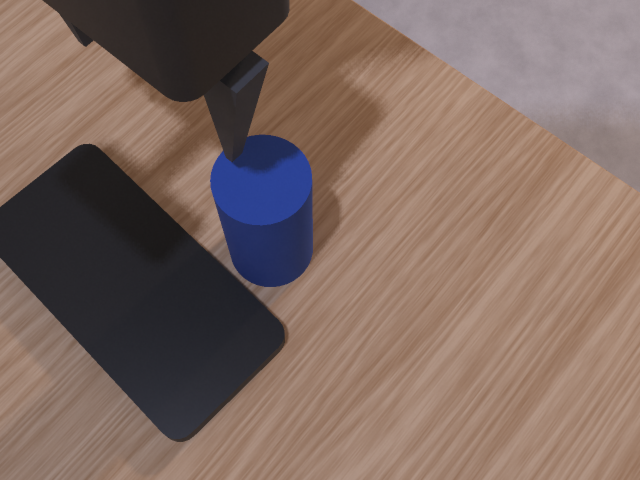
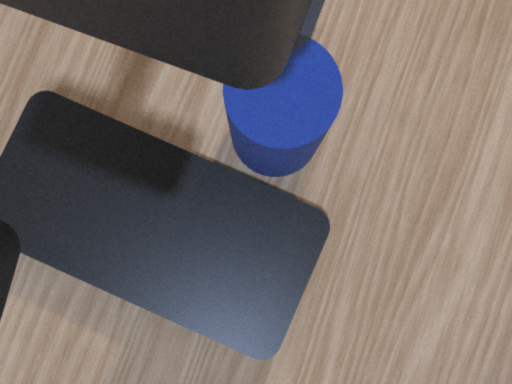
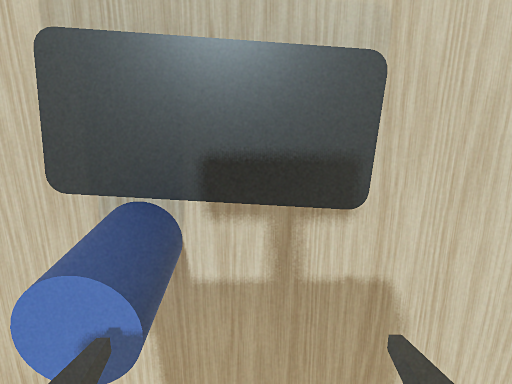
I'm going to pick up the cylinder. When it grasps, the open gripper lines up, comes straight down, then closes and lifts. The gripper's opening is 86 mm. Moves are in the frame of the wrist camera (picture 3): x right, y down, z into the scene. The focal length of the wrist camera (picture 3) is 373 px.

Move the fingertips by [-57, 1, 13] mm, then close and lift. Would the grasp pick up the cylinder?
Yes.

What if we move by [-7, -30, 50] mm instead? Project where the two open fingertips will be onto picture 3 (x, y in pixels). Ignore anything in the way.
[138, 229] and [332, 228]
